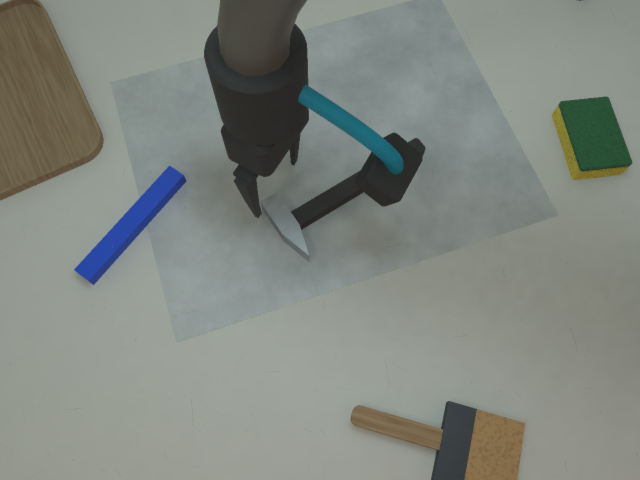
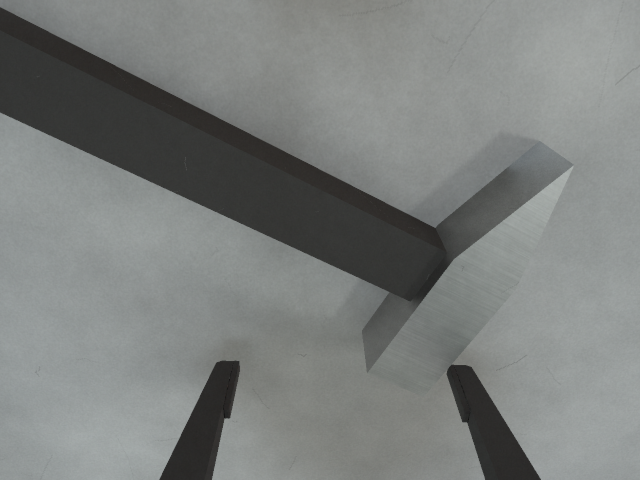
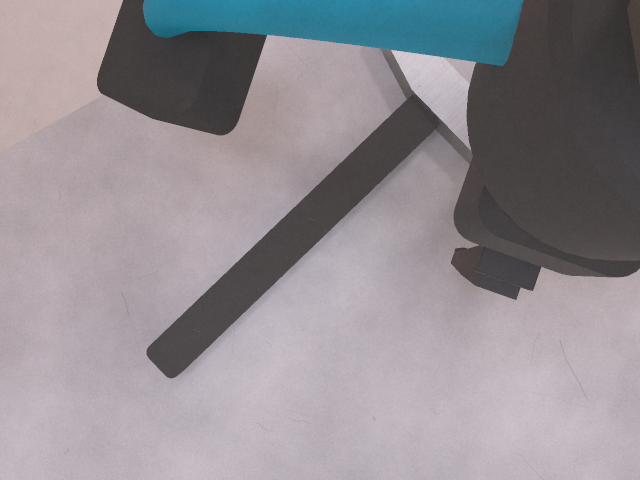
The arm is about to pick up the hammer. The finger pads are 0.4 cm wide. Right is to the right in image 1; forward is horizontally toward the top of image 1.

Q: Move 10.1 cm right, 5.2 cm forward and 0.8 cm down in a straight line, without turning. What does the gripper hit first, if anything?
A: The hammer
